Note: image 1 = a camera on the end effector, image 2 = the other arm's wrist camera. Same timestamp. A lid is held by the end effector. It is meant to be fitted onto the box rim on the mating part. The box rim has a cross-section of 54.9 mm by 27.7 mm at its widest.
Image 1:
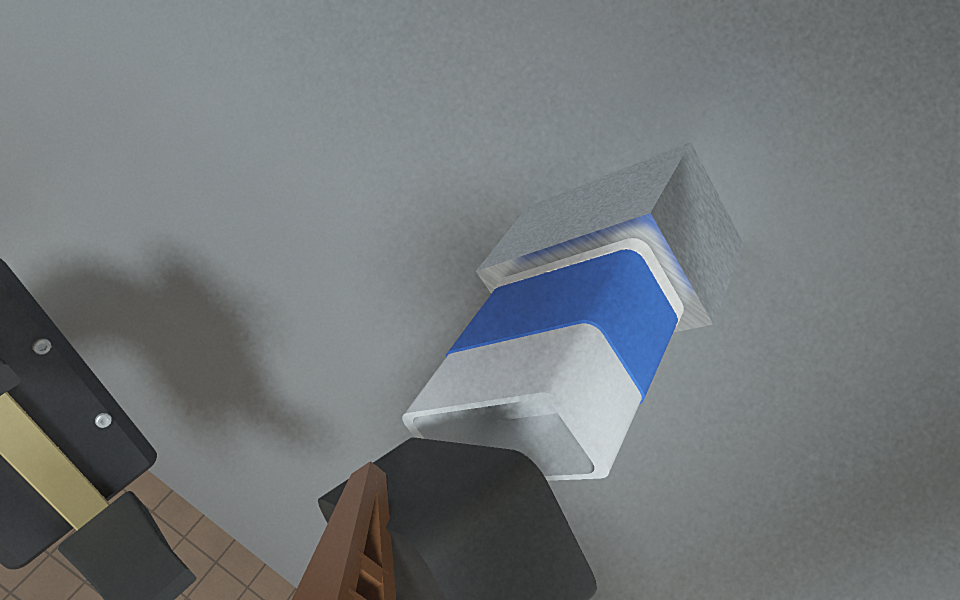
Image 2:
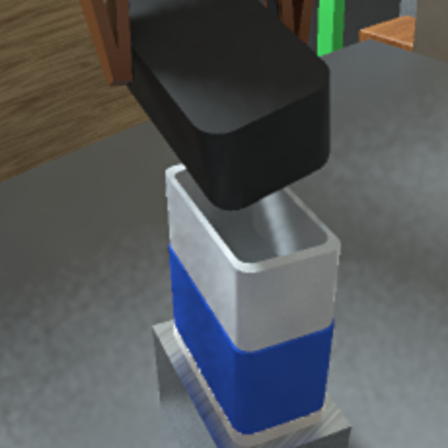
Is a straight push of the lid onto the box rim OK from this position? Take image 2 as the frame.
Not yet. Swing the lid's back end 5° right and 22° away from the camera, pivoting on its leading end. Twist it 5° clockwise, as seen from its back end. Move the lid 6.3 mm right and 10.2 mm toward the camera. Then push it straight on.
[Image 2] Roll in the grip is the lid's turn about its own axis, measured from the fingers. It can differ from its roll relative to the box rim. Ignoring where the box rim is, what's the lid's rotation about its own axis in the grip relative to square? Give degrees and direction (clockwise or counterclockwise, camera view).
11° counterclockwise
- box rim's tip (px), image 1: (497, 443)
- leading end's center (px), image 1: (490, 505)
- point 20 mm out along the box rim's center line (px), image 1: (459, 506)
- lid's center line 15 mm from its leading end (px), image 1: (436, 547)
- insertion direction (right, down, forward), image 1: [0.45, -0.61, 0.65]
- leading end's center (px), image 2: (220, 113)
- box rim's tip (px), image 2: (246, 204)
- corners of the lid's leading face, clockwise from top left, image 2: (118, 76), (219, 30), (340, 159), (222, 220)
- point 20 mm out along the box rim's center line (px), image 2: (246, 134)
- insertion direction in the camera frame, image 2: [0.03, 0.81, 0.59]
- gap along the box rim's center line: 21.3 mm
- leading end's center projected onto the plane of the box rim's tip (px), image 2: (222, 184)
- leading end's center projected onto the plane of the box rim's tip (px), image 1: (529, 435)
